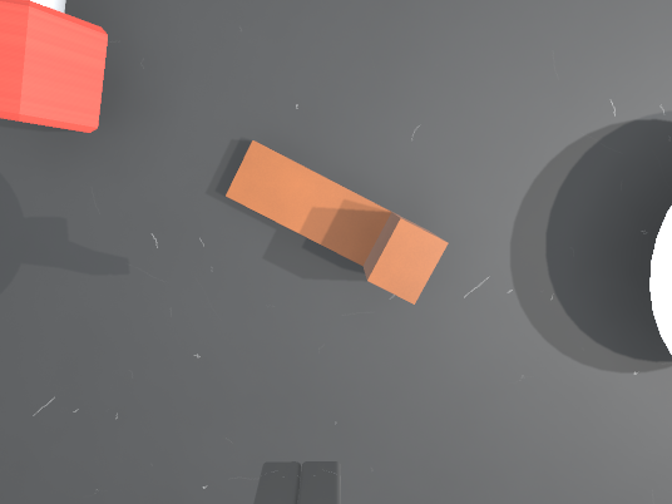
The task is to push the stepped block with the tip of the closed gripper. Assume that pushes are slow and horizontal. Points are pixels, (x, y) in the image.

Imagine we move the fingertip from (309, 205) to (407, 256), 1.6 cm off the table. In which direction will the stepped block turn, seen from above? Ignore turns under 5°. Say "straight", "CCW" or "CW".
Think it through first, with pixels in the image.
In the image, it goes mostly right.
The center of mass is at (359, 230).
The push's line passes through the center of mass.
Pushing right, through the center of mass, slides it with almost no turn.
Answer: straight
